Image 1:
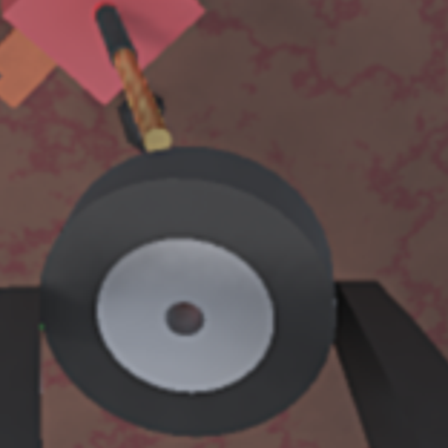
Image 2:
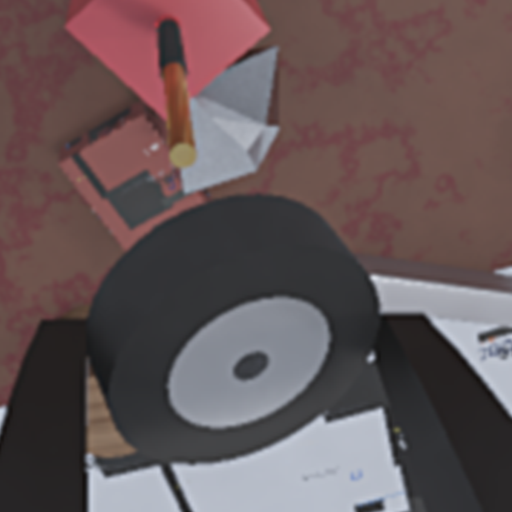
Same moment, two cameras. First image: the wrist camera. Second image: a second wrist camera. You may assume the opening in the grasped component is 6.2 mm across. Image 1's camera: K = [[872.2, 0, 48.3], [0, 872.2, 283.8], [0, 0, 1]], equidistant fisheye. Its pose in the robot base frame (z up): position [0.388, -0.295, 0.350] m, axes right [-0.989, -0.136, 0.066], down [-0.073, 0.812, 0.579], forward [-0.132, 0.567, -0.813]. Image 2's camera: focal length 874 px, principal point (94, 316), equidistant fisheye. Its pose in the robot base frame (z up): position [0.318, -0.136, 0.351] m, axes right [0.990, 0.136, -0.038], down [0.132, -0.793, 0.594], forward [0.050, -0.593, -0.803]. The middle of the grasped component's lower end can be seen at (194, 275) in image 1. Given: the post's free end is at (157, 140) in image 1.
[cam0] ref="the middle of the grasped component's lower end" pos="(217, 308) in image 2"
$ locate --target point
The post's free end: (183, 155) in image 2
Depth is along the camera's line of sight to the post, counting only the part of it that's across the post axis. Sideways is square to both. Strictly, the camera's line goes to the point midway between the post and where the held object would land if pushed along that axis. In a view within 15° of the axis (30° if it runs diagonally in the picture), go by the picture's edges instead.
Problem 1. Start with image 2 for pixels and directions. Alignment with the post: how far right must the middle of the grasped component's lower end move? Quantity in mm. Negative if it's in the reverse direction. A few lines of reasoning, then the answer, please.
Leading end at (217, 308), post at (183, 155)
Gap along the axis ≈ 54.2 mm
Pushed straight on, it lands at (197, 163)
Its miss has a component of 13.4 px right
Scale that way ≈ 4.57 px/mm
Offset = 13.4 / 4.57 = 2.9 mm
Answer: -2.9
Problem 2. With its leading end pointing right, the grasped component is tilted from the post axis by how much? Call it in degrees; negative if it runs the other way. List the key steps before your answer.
Leading end at (217, 308)
10 mm back along its center line: (240, 348)
If it were straight, that would be at (222, 345)
The difference has a component of 18.4 px right
At about 6.3 px/mm, that's 18.4 / 6.3 = 2.9 mm
Its tail end leans asin(2.9 / 10) = 17° that way, so its leading end points left
Answer: -17
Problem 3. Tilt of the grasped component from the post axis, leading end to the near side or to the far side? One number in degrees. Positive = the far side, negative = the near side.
-8
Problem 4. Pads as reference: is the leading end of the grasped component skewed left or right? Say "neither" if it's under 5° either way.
Left
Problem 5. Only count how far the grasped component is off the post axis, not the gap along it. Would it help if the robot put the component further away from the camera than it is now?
No
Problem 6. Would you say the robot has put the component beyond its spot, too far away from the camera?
Yes
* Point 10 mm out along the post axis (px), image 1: (165, 161)
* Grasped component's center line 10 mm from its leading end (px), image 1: (187, 305)
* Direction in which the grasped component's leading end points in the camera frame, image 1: [0.25, -0.49, 0.84]
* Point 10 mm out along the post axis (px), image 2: (185, 176)
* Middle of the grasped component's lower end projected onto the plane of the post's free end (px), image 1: (143, 134)
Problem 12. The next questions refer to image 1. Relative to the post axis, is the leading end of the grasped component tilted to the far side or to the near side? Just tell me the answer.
Far side
